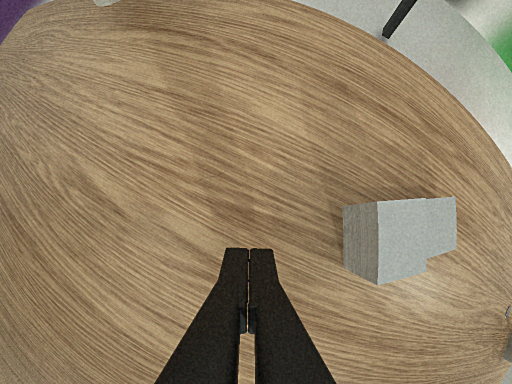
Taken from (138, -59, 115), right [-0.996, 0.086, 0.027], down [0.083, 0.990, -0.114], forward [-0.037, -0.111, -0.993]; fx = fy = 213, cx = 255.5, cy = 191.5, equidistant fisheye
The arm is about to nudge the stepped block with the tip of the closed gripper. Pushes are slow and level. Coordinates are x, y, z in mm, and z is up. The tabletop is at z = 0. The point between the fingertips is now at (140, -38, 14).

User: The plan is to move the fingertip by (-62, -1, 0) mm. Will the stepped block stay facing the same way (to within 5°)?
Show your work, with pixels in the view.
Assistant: The push goes from (248, 260) to (365, 241).
In the view, it goes mostly right.
The center of mass is at (405, 232).
The push's line passes through the center of mass.
Pushing right, through the center of mass, slides it with almost no turn.
Answer: Yes
